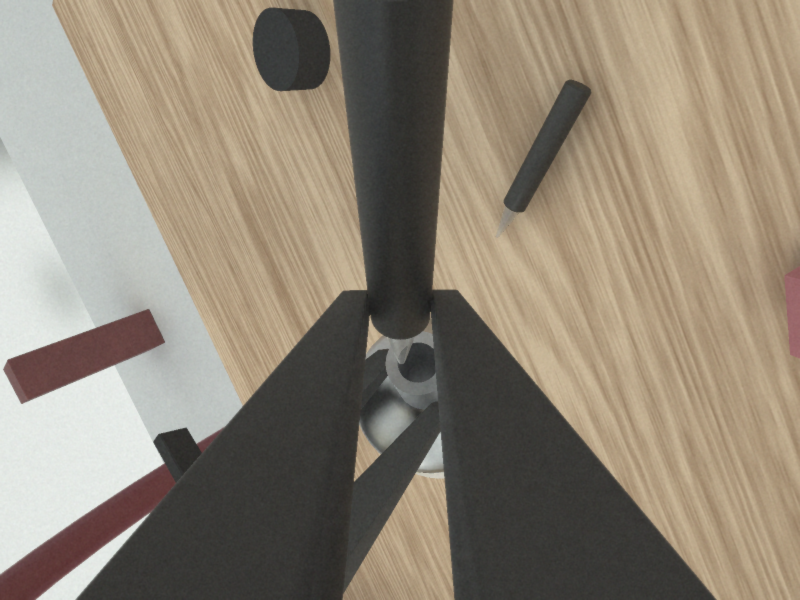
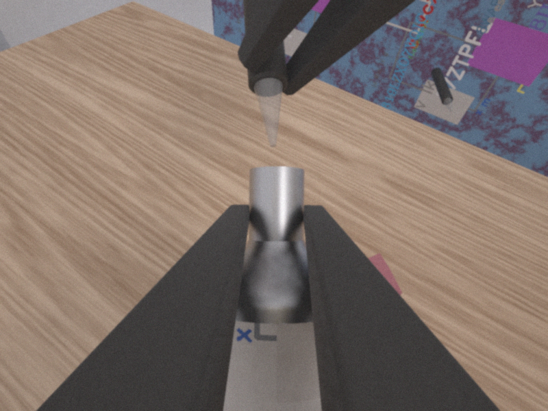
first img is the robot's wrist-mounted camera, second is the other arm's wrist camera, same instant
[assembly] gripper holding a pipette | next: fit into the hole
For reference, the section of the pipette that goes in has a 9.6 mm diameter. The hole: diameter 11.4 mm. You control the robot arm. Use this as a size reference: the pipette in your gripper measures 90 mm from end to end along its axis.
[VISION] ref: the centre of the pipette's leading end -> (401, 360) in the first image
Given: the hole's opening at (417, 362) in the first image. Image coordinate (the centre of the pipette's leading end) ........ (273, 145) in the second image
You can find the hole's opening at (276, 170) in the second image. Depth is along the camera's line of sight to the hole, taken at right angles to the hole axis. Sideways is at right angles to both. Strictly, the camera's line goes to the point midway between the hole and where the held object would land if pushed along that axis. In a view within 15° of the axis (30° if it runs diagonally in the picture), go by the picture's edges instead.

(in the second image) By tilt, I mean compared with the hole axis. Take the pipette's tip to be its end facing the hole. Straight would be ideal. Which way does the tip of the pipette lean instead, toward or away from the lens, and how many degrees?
Toward the lens, 13°
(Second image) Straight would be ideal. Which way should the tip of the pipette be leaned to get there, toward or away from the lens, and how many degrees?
Away from the lens, 13°
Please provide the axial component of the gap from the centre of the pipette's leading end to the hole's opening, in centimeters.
0.74
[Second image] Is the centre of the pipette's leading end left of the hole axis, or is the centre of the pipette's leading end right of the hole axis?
left
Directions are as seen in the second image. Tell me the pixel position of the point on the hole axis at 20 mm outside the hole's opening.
(277, 110)
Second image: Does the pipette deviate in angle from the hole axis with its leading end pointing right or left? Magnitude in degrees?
5 degrees right
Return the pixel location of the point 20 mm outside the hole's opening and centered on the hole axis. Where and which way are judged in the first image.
(409, 340)
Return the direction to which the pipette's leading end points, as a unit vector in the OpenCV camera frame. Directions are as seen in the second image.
[0.07, 0.96, -0.26]
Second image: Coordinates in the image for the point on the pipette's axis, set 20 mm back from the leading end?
(268, 91)
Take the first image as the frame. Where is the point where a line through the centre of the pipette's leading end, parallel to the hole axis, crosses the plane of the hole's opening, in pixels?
(405, 367)
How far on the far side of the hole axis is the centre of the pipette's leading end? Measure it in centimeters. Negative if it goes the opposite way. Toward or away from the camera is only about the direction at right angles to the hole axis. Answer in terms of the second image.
-0.36
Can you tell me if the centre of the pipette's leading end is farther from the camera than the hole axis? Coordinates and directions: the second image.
no
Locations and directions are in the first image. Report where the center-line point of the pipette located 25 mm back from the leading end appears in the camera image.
(400, 307)
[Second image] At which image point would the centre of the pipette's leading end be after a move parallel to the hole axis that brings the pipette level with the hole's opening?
(272, 168)
